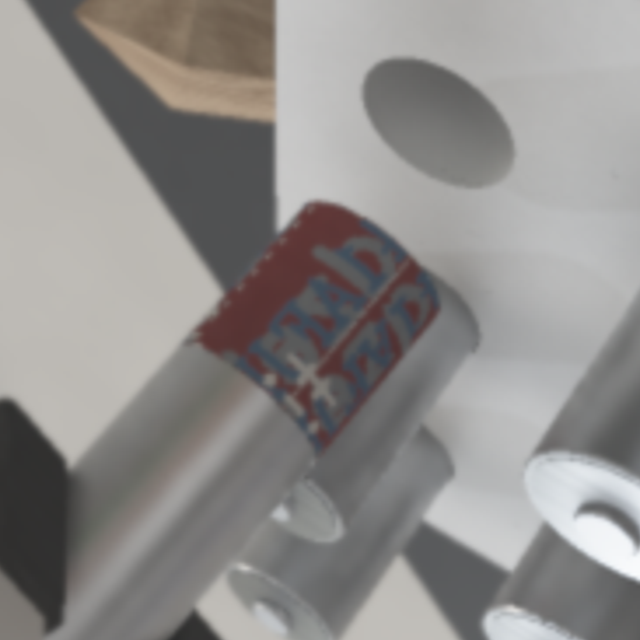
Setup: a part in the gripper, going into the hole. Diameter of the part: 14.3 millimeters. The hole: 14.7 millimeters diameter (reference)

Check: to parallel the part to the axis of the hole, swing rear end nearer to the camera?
yes

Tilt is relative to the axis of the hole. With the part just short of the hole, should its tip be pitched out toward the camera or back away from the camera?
Back away from the camera

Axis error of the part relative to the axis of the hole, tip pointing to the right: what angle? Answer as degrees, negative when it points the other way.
3

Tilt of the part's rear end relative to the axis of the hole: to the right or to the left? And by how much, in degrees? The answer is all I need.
left, 3 degrees

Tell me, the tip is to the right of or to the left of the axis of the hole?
right

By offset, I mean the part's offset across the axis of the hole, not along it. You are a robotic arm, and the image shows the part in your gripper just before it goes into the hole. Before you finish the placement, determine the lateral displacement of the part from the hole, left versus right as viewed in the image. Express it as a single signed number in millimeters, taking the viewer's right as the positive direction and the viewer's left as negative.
+2.5 mm

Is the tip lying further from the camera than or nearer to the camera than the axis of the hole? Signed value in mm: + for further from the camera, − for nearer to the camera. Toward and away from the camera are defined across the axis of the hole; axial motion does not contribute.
2.5

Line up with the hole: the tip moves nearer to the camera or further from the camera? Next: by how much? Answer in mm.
nearer, 2.5 mm

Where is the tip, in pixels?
[371, 258]

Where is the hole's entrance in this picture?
[436, 124]

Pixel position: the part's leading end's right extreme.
[439, 314]

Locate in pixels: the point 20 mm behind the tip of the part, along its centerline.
[218, 436]

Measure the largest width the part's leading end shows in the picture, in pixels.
174 px

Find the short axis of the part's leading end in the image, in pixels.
63 px

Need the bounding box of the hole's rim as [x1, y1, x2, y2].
[362, 57, 515, 188]

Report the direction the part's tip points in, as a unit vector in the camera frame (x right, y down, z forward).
[0.66, -0.70, 0.27]

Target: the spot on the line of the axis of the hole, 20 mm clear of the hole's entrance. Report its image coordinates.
[308, 287]

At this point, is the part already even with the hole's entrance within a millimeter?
no

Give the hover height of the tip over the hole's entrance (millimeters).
12.9 mm

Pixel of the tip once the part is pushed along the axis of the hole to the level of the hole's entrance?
[450, 155]

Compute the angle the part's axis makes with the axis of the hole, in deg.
9 degrees
